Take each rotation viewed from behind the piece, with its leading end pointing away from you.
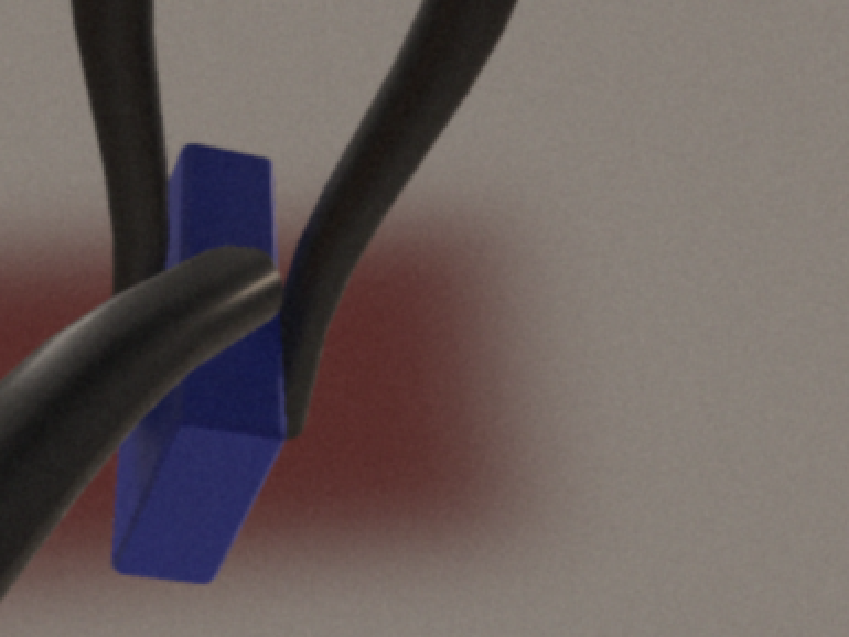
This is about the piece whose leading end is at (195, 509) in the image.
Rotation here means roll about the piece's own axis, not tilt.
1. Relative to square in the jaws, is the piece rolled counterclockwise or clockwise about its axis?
counterclockwise
